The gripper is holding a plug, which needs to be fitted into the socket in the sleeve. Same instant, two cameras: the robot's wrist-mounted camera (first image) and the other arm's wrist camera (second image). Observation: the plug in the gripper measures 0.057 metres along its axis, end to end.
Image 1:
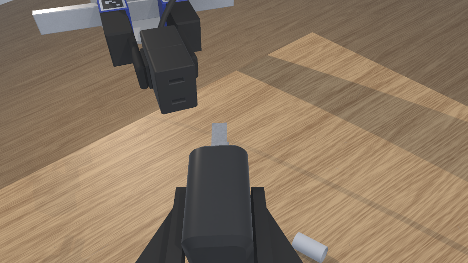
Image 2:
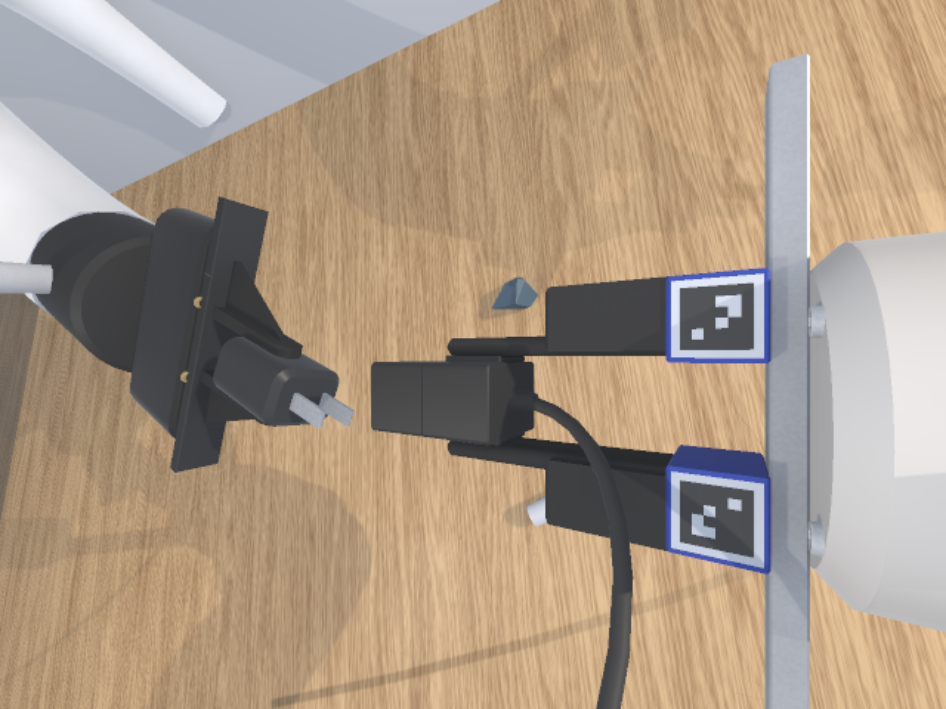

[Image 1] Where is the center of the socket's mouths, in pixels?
[177, 91]
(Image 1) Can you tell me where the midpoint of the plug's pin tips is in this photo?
[220, 133]
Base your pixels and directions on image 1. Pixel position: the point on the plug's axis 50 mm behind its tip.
[219, 241]
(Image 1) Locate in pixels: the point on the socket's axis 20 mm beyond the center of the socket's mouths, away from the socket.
[189, 118]
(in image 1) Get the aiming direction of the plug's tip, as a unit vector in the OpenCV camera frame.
[-0.02, -0.74, 0.68]
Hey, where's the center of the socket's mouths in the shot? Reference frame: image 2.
[402, 392]
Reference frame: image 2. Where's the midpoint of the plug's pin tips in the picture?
[337, 419]
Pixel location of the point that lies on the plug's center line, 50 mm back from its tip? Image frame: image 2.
[259, 368]
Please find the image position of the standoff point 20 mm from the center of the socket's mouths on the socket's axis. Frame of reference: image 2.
[356, 389]
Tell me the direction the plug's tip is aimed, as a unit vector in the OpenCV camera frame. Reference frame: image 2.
[0.80, 0.34, -0.50]
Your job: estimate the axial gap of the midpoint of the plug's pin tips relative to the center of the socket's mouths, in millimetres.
31.8 mm
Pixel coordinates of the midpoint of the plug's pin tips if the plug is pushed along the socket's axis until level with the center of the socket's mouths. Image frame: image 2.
[406, 427]
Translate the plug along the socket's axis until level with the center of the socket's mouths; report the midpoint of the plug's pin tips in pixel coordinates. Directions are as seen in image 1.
[199, 89]
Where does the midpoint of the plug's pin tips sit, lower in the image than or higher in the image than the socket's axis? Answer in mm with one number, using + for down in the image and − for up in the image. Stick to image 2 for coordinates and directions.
10.6
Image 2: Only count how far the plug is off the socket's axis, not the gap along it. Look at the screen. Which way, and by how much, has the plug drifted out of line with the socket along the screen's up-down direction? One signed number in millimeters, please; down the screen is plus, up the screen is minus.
+10.6 mm
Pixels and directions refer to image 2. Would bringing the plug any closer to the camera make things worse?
No
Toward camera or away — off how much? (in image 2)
3.8 mm away from the camera.
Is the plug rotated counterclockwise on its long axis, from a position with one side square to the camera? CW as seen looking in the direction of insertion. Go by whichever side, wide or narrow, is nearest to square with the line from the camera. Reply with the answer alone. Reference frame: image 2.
No
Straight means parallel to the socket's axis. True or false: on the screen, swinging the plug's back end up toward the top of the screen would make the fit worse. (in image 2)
True
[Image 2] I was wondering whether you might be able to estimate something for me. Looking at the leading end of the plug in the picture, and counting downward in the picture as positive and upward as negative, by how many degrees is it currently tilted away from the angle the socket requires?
+20°
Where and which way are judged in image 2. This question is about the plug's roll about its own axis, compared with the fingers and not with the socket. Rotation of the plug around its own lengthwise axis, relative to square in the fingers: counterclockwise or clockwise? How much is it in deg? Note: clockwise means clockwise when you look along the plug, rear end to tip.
Counterclockwise, 6°
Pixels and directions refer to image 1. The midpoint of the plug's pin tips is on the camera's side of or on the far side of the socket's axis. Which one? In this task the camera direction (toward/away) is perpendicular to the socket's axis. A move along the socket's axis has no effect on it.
Far side
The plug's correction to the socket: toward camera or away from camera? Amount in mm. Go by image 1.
Toward camera, 4.6 mm.
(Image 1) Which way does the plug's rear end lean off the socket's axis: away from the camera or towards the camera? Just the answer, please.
Towards
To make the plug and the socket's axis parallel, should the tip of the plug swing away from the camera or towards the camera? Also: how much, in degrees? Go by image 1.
Towards, 5°
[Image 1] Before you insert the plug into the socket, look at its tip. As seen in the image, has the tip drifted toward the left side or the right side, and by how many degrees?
The right side, 19 degrees
